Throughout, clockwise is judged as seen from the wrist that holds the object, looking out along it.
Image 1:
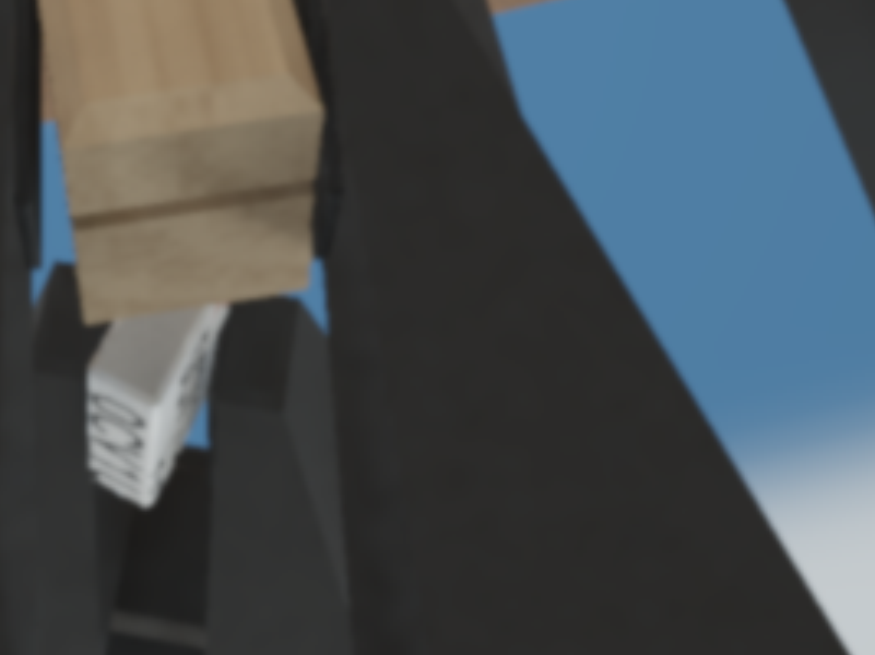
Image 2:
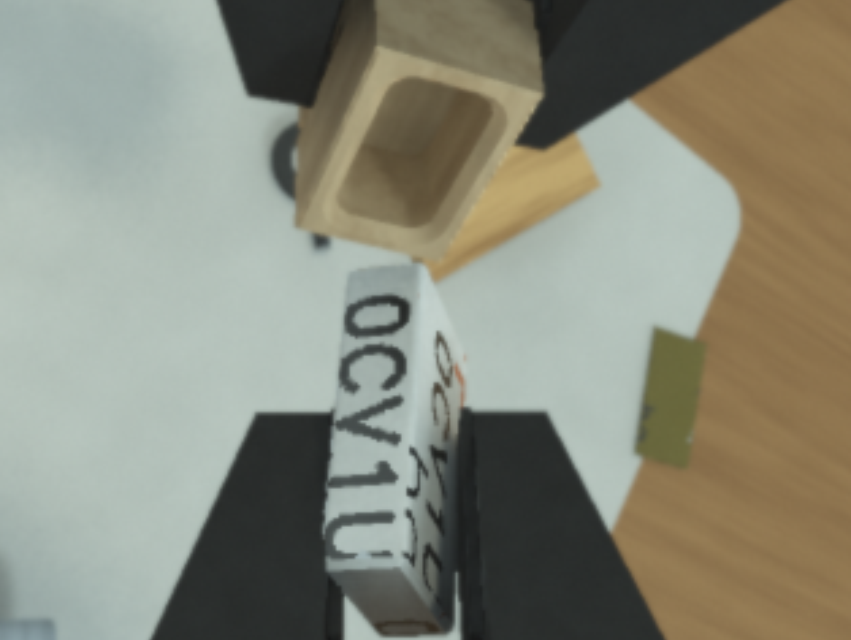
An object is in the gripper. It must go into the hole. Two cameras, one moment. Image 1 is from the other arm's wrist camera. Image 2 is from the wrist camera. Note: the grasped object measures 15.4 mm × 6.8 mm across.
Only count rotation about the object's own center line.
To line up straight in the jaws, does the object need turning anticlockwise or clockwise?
Clockwise
